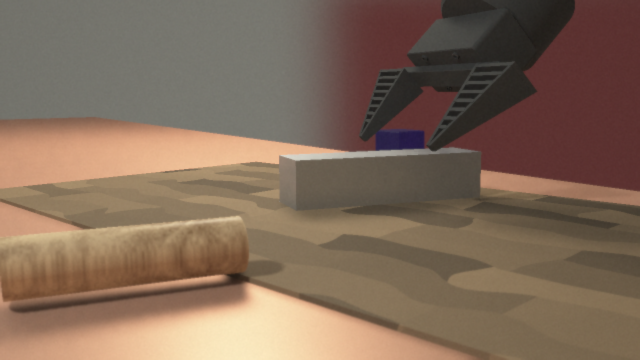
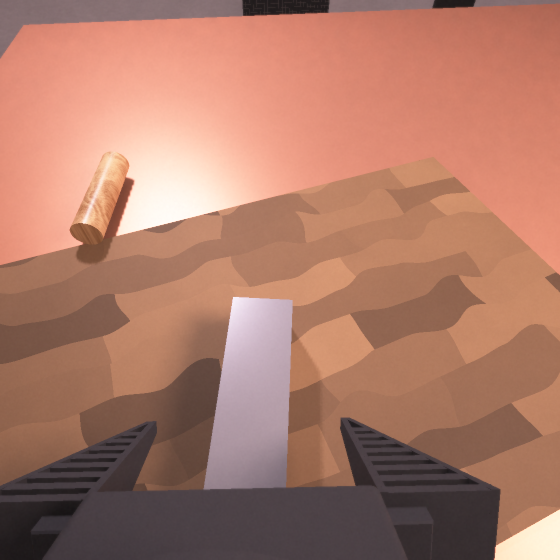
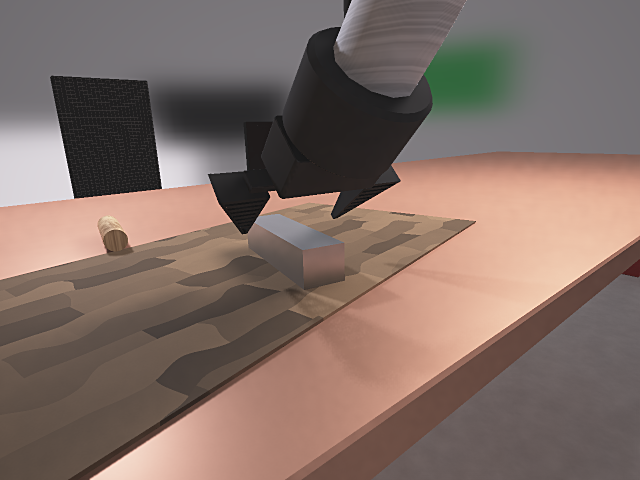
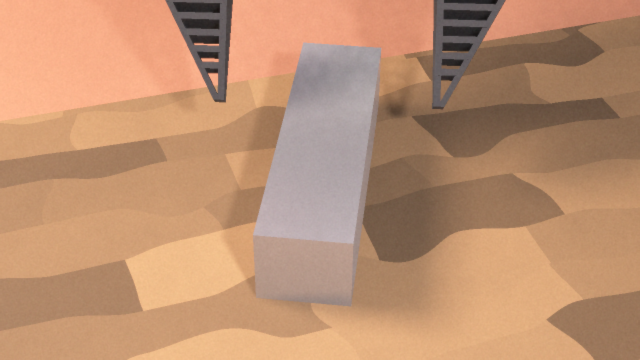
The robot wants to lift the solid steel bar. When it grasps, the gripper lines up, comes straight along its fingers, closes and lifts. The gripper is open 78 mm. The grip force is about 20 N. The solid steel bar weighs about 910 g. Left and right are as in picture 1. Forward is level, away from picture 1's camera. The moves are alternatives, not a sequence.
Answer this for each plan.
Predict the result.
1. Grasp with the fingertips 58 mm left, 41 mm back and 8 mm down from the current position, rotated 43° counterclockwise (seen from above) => It slips out of the fingers as they lift.
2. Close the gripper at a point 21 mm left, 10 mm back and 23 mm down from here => It's held firmly, and lifts cleanly.
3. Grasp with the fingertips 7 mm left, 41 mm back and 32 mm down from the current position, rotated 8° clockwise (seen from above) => A finger hits the solid steel bar on the way in.
